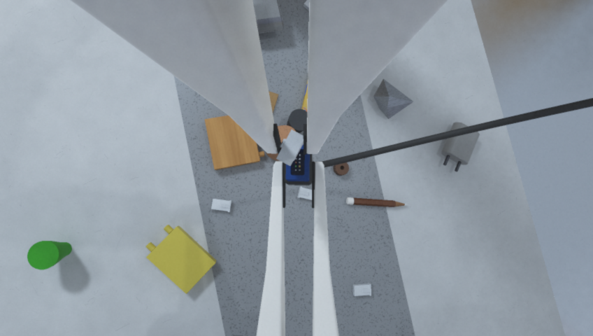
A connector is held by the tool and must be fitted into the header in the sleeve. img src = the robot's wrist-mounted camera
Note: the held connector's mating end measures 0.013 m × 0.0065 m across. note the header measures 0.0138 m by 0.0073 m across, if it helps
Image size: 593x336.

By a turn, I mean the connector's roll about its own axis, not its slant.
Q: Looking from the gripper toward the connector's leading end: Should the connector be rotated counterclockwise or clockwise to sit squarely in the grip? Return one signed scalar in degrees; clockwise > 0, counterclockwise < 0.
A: -27
